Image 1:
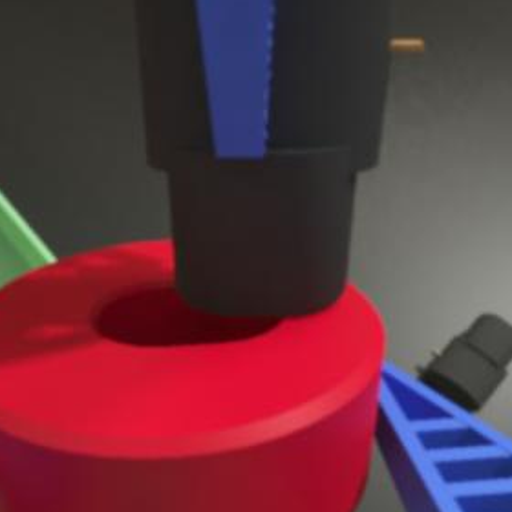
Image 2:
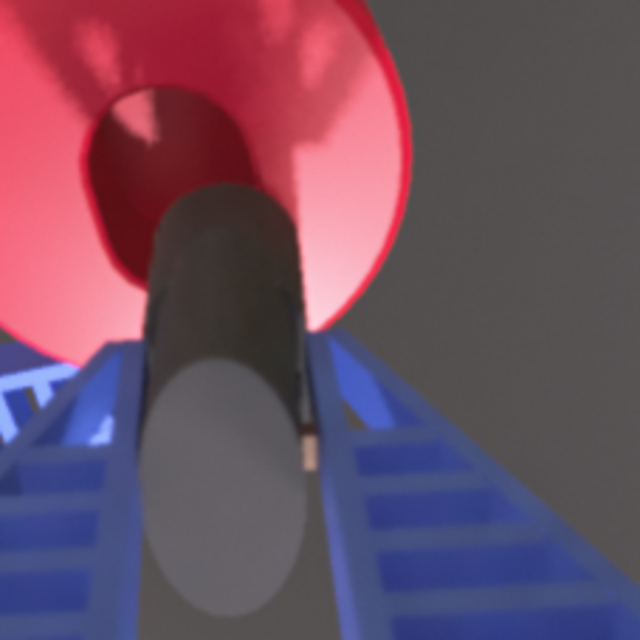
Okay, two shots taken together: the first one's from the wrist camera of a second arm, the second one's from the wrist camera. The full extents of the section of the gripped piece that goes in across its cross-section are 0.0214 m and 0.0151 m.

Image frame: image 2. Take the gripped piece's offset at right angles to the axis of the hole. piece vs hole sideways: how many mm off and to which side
6 mm, right

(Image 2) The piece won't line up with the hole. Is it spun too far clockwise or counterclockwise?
It's spun 10° too far clockwise.

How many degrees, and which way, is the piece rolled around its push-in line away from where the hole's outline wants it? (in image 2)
10° clockwise.

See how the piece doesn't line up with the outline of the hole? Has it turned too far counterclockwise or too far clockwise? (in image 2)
clockwise

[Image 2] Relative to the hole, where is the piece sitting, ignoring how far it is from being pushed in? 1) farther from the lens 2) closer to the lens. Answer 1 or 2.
1

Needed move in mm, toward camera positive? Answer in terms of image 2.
8 mm

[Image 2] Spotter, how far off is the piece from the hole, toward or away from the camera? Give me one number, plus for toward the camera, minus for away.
-8 mm
